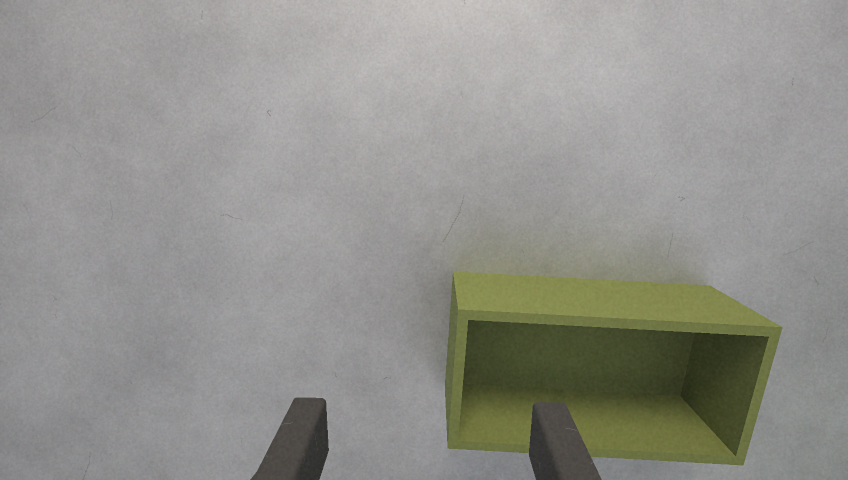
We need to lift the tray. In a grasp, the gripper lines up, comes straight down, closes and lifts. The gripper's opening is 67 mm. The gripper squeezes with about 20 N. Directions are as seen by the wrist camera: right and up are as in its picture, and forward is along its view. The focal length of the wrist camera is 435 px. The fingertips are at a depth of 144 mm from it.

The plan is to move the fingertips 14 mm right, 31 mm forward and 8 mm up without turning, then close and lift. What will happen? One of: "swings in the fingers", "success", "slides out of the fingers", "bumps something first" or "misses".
success

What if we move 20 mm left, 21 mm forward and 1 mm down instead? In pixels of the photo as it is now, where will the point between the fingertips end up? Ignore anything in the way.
(374, 406)

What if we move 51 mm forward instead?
(427, 378)

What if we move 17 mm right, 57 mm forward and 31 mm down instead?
(463, 442)
